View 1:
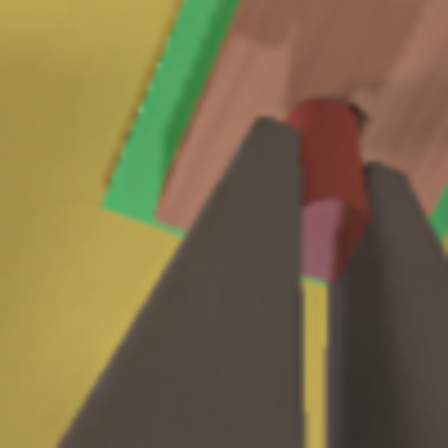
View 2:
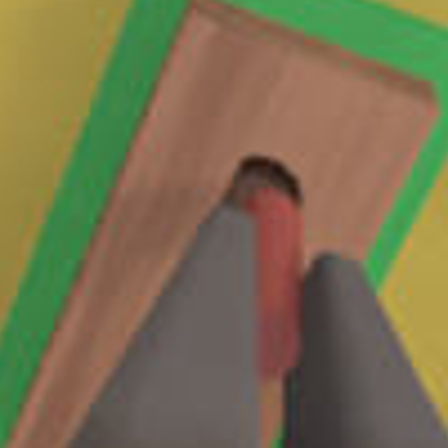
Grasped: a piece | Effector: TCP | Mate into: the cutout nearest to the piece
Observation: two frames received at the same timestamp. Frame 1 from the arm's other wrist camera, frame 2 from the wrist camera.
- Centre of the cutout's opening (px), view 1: (328, 137)
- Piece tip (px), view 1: (321, 135)
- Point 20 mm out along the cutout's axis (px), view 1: (330, 211)
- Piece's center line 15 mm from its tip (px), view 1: (325, 187)
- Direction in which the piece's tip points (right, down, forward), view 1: [-0.03, -0.34, 0.94]
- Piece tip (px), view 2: (262, 225)
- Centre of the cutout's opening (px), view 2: (255, 199)
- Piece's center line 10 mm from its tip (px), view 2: (260, 262)
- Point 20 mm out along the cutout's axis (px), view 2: (253, 271)
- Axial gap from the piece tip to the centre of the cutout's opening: 3.5 mm
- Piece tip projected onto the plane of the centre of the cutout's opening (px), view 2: (263, 213)
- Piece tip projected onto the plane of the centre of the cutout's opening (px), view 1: (320, 123)
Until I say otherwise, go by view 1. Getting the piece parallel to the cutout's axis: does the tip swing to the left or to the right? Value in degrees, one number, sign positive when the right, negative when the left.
+1.7
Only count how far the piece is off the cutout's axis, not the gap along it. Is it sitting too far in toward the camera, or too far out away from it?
Too far in toward the camera
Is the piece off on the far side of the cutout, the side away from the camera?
No
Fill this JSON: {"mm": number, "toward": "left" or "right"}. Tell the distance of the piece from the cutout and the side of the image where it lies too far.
{"mm": 1.1, "toward": "left"}
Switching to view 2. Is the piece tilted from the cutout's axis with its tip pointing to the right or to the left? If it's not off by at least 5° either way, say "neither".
neither
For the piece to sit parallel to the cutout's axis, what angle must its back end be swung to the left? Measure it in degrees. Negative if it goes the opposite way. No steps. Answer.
-1.7
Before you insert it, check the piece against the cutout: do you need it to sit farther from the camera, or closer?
Closer
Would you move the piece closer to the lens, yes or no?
Yes
